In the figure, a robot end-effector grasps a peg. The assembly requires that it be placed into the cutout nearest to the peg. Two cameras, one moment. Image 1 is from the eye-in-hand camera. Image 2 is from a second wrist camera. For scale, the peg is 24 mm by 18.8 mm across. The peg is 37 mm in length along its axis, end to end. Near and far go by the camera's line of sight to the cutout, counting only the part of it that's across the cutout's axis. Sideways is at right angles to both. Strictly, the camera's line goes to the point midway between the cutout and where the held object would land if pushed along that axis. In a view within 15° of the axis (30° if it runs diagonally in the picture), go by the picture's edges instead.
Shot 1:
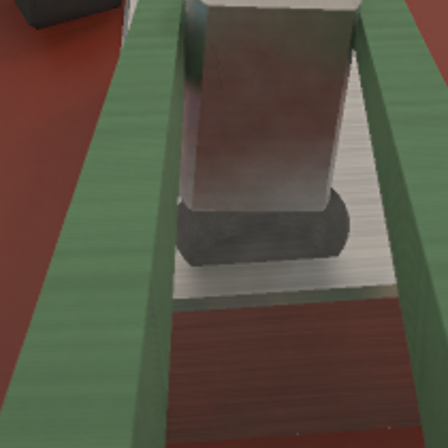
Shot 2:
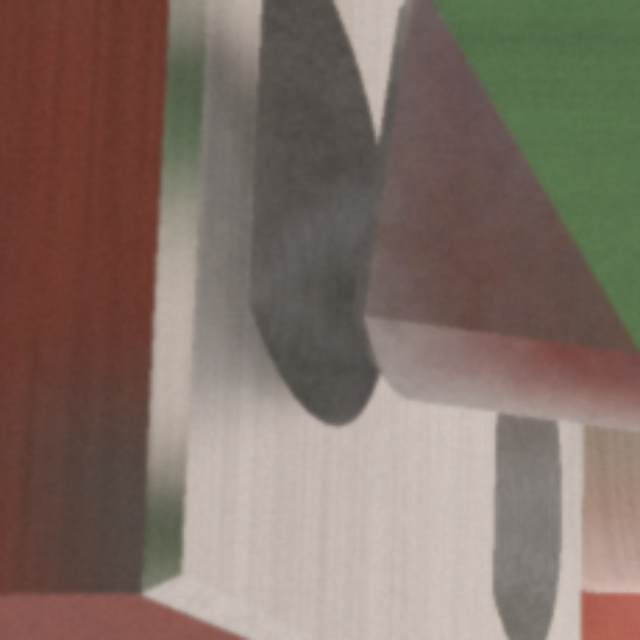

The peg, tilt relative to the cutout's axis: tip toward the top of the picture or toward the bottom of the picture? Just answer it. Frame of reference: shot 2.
Up
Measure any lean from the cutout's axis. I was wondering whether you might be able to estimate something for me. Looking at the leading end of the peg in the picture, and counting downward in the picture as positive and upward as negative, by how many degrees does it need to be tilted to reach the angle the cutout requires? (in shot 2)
+7°
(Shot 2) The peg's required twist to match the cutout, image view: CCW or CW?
CW
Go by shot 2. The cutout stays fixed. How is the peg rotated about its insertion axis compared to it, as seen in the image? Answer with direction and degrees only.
counterclockwise 2 degrees
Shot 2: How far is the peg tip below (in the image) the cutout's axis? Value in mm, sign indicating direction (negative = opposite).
0.5
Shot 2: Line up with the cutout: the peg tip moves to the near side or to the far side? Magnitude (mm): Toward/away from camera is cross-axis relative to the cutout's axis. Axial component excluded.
3.0 mm to the near side
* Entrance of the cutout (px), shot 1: [260, 221]
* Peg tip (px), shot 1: [252, 187]
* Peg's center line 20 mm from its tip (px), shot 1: [264, 78]
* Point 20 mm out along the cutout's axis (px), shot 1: [256, 116]
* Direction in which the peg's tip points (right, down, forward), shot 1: [-0.08, 0.89, 0.45]
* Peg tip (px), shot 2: [403, 203]
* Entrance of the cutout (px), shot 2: [316, 195]
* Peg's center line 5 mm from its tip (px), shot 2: [482, 214]
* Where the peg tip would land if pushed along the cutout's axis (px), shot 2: [335, 203]
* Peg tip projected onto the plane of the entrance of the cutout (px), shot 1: [253, 208]
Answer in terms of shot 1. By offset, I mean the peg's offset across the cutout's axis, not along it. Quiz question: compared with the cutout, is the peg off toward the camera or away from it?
Away from it
